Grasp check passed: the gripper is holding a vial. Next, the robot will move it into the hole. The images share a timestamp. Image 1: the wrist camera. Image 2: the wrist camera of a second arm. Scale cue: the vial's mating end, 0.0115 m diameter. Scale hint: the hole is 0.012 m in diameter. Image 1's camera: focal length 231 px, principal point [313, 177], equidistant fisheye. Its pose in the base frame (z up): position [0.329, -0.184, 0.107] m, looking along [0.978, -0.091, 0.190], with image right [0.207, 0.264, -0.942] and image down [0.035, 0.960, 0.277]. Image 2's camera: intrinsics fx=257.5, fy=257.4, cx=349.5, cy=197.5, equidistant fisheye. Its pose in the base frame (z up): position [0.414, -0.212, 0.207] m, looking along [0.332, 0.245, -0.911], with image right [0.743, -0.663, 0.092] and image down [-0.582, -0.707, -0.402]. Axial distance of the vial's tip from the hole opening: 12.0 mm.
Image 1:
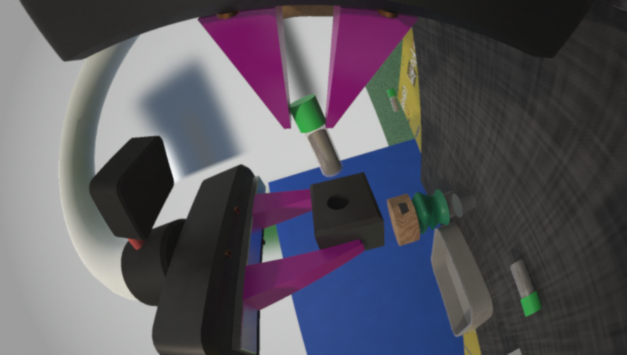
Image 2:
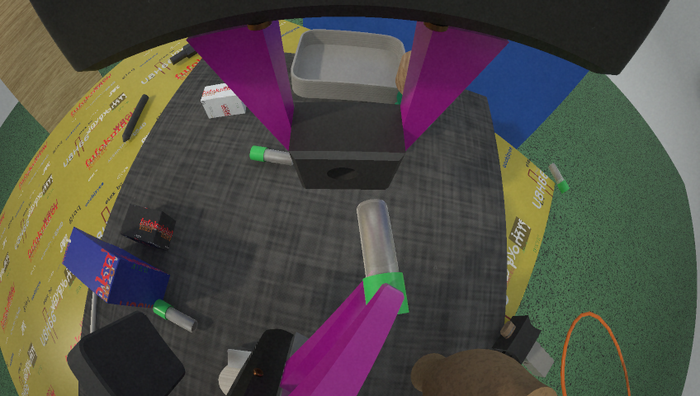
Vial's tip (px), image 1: [333, 170]
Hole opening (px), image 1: [338, 201]
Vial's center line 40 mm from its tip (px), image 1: [302, 102]
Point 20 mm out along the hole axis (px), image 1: [330, 171]
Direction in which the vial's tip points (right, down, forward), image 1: [0.40, 0.78, 0.48]
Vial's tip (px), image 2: [371, 205]
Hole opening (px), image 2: [342, 174]
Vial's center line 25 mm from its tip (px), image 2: [381, 270]
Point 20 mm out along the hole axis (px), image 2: [341, 225]
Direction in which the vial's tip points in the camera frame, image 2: [-0.11, -0.89, 0.45]
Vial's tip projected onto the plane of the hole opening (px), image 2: [370, 175]
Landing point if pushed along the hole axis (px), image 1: [337, 187]
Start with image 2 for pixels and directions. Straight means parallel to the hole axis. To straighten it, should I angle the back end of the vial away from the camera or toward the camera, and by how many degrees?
Away from the camera, 9.0 degrees
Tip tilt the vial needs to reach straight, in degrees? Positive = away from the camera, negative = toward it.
-9.0°
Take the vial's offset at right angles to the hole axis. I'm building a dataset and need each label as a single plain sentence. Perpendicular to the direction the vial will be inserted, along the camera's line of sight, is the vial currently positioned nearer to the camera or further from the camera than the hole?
It is positioned further from the camera.
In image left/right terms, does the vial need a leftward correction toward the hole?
Yes
